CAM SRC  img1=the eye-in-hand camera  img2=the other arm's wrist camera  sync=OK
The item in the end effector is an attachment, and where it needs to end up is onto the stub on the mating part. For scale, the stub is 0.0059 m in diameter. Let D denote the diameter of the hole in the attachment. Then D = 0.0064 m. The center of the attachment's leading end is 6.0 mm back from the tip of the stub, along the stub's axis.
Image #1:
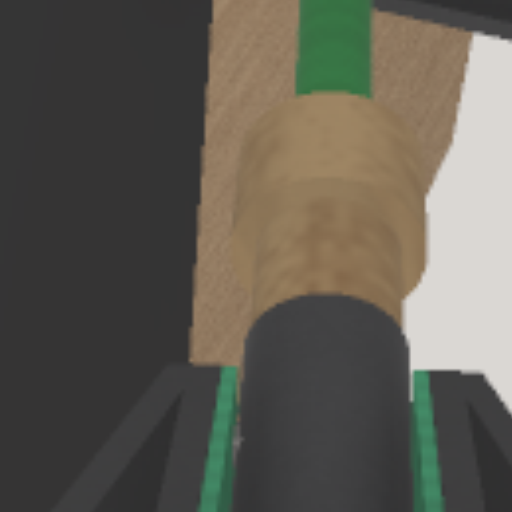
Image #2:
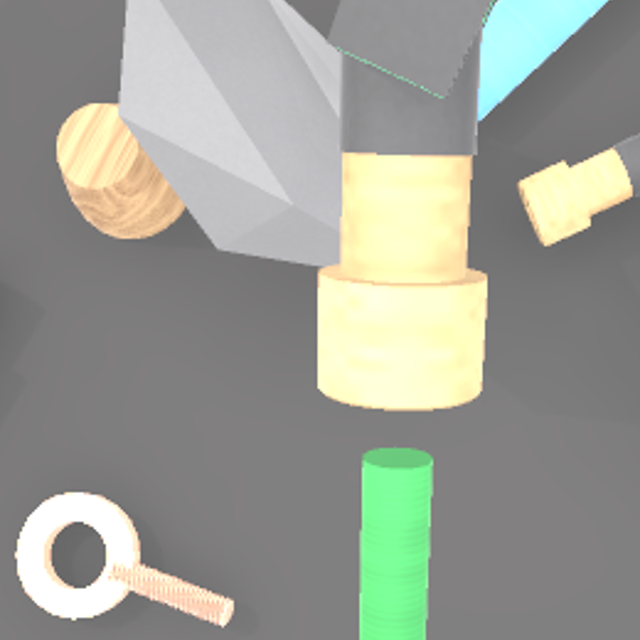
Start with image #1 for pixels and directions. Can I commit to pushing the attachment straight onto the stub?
Yes. It's lined up and straight, so slide it straight on.
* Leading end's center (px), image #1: (331, 163)
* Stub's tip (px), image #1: (332, 111)
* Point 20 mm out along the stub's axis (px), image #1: (328, 299)
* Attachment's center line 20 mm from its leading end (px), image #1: (326, 366)
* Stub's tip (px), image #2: (397, 457)
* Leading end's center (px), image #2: (398, 389)
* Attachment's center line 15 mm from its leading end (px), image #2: (405, 204)
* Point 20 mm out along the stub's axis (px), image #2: (404, 216)
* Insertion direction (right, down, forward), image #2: [-0.02, 0.95, 0.30]
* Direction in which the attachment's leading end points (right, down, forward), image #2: [-0.03, 0.95, 0.30]
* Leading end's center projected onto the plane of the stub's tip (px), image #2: (396, 457)
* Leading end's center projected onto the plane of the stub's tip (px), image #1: (332, 112)
